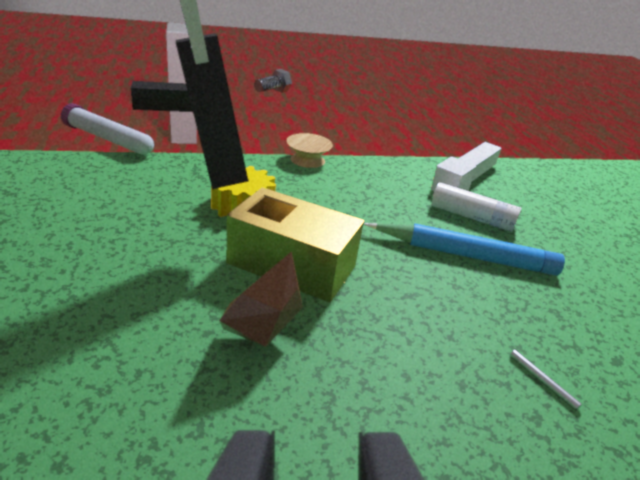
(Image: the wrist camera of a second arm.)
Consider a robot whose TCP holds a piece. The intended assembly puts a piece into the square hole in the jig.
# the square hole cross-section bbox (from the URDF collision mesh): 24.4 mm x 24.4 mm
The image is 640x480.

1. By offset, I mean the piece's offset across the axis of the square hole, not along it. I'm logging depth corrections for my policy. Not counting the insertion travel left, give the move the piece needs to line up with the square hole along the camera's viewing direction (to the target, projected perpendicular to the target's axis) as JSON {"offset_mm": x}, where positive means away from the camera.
{"offset_mm": -13}

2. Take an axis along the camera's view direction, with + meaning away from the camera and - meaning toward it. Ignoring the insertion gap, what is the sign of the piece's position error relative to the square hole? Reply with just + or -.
+

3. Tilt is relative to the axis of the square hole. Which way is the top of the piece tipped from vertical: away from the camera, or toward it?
away

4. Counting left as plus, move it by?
-29 mm

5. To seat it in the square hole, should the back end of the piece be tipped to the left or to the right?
right

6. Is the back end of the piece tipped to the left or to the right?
left
